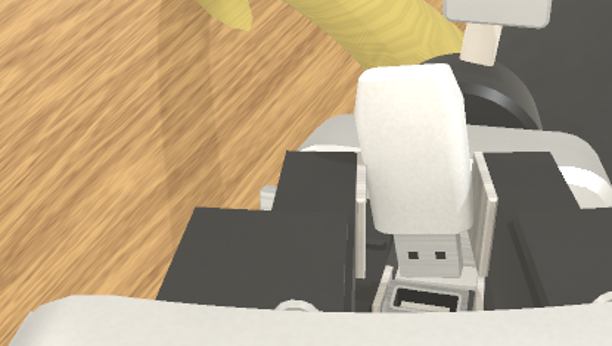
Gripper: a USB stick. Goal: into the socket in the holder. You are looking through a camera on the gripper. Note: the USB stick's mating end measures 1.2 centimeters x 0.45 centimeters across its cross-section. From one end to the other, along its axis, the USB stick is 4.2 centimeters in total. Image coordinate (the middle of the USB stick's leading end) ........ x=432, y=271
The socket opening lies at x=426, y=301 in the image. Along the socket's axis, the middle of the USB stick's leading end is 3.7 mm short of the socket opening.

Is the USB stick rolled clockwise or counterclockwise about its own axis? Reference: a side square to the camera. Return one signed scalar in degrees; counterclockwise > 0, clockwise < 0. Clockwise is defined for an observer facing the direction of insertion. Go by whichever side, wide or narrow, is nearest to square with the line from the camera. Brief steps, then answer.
Across its tip, its midline runs from x=402, y=270 to x=462, y=271
Square to the camera, that would run from x=401, y=275 to x=462, y=267
So it's rolled about 15° clockwise
Answer: -15
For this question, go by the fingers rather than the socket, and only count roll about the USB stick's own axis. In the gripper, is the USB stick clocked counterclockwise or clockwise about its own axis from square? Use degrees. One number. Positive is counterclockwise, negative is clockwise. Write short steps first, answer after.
Across its tip, its midline runs from x=402, y=270 to x=462, y=271
Square in the fingers, that would run from x=401, y=275 to x=462, y=267
So it's rolled about 15° clockwise
Answer: -15
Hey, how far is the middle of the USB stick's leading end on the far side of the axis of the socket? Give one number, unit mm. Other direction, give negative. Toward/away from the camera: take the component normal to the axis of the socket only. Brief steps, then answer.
Tip at x=432, y=271, socket at x=426, y=301
Gap along the axis ≈ 3.7 mm
Pushed straight in, it lands at x=431, y=282
Its miss has a component of 18.6 px to the far side
Scale that way ≈ 3.88 px/mm
Offset = 18.6 / 3.88 = 4.8 mm
Answer: 4.8
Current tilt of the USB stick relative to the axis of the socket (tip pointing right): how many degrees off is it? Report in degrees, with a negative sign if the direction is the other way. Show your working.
Tip at x=432, y=271
30 mm back along its center line: x=413, y=136
If it were straight, that would be at x=437, y=156
The difference has a component of 25.3 px left
At about 5.84 px/mm, that's 25.3 / 5.84 = 4.3 mm
Its tail end leans asin(4.3 / 30) = 8° that way, so its tip points right
Answer: 8
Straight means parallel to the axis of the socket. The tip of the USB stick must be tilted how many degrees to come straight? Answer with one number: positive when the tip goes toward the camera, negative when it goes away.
-13°
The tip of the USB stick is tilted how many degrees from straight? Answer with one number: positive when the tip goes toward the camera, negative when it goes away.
+13°
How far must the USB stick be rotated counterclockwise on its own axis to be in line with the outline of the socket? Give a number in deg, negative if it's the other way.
0
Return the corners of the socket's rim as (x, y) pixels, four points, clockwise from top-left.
x=397, y=287, x=459, y=296, x=455, y=315, x=392, y=306
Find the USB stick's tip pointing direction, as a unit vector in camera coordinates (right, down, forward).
[0.15, 0.95, 0.26]
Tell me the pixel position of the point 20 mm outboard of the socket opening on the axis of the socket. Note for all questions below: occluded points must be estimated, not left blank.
x=428, y=233
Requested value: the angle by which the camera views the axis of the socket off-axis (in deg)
37°
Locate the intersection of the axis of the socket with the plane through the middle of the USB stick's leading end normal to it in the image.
x=426, y=290
